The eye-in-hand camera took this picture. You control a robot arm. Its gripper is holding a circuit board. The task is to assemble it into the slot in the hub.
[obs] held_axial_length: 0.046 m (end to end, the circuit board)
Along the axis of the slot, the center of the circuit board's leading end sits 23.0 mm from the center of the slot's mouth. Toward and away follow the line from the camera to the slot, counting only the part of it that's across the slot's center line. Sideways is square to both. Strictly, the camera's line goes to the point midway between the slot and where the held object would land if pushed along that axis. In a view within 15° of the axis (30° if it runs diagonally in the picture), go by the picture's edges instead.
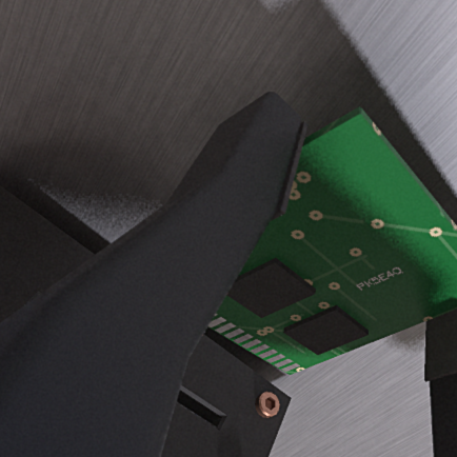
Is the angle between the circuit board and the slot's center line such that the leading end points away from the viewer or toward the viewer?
Toward
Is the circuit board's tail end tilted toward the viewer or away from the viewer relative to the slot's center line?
Away
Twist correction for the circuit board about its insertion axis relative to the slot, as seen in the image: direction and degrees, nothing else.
clockwise 13°
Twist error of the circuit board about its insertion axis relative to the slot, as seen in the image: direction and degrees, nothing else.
counterclockwise 13°
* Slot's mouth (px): [136, 366]
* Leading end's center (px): [208, 323]
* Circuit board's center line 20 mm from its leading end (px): [301, 280]
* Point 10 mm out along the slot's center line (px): [166, 348]
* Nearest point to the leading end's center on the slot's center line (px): [208, 323]
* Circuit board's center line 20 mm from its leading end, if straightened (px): [287, 277]
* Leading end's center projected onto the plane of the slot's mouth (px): [136, 366]
